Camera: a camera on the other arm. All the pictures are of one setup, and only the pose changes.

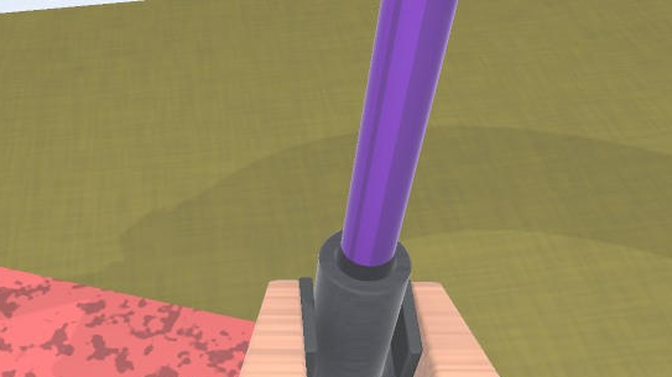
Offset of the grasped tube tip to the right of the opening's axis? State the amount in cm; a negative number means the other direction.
0.0

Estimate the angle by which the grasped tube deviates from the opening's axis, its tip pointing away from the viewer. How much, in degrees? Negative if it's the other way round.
0
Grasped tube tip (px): (368, 246)
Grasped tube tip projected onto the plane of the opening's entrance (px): (365, 258)

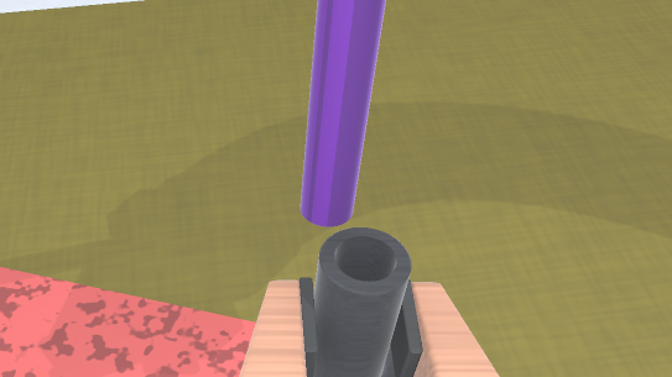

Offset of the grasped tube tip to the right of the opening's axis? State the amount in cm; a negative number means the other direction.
-0.8

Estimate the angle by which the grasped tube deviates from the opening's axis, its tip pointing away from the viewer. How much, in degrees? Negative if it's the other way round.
-2
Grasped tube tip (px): (326, 209)
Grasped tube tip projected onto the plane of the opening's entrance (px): (324, 227)

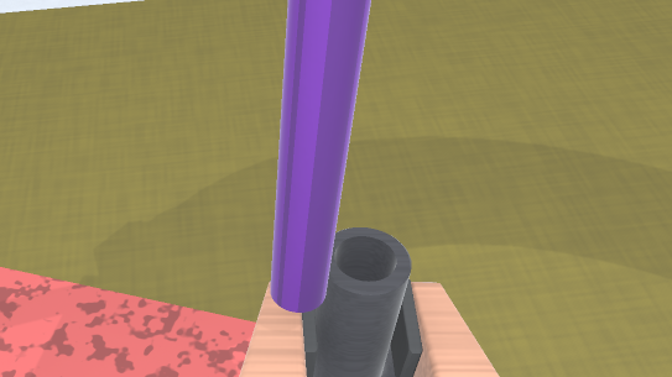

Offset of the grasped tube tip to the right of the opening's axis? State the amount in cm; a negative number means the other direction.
-1.0

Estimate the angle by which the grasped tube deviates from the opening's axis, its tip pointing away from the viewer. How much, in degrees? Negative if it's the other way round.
0
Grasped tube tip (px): (298, 290)
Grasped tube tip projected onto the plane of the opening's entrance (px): (298, 291)

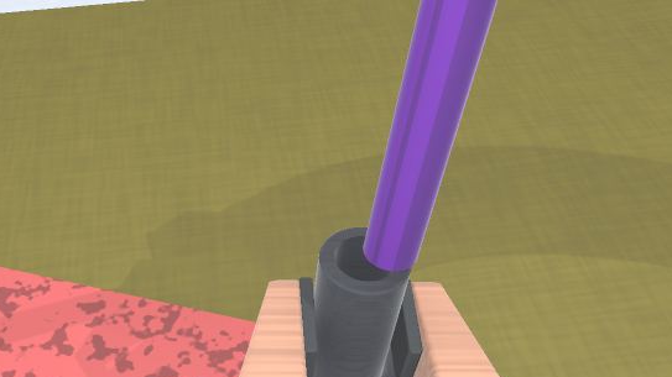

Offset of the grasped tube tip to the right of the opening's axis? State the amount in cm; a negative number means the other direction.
0.4

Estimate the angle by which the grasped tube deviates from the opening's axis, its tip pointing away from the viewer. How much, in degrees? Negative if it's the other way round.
-4
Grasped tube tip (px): (390, 252)
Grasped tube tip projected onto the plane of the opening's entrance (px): (387, 264)

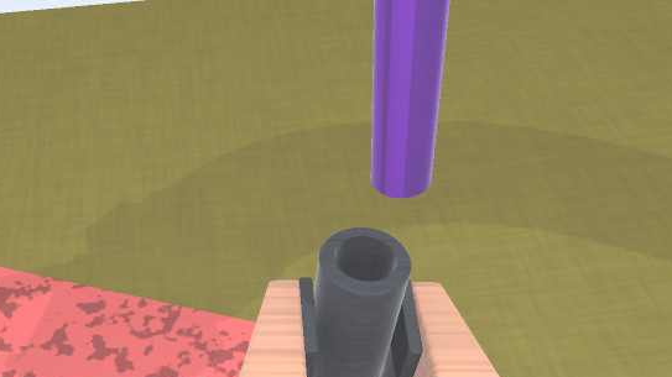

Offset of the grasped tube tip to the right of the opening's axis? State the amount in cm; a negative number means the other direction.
0.3

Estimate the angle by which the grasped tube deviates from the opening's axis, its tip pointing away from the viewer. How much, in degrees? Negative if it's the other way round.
3
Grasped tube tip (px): (400, 177)
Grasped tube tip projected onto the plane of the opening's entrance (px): (382, 255)

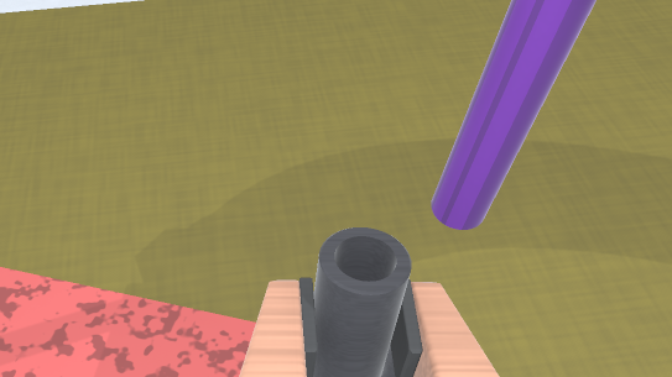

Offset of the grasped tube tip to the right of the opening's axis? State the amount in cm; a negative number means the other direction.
1.3

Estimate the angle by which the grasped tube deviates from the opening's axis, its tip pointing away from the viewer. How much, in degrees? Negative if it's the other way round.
8
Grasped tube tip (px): (458, 208)
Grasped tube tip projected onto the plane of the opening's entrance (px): (447, 241)

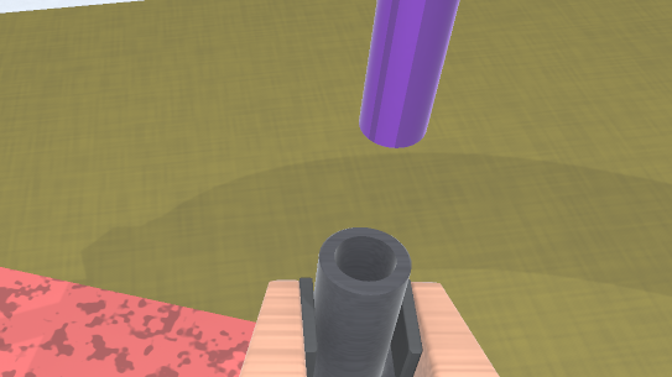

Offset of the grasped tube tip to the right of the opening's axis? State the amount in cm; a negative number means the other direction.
0.0

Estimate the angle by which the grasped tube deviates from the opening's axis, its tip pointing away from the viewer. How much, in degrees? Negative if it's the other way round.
6
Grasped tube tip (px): (392, 124)
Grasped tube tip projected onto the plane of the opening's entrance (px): (361, 274)

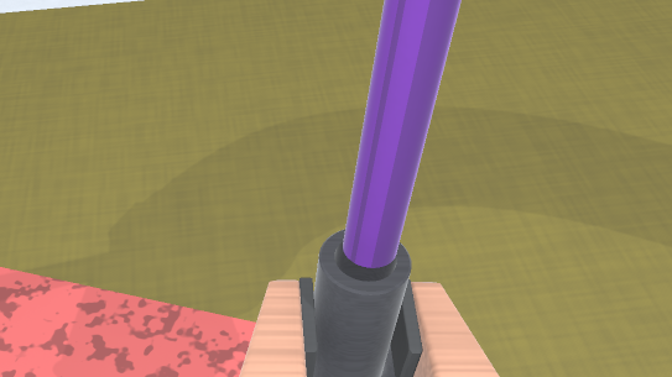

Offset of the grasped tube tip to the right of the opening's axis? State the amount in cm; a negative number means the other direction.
0.0

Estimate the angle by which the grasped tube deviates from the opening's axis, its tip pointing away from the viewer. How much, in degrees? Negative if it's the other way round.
0
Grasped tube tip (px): (369, 248)
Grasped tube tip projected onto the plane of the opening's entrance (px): (367, 257)
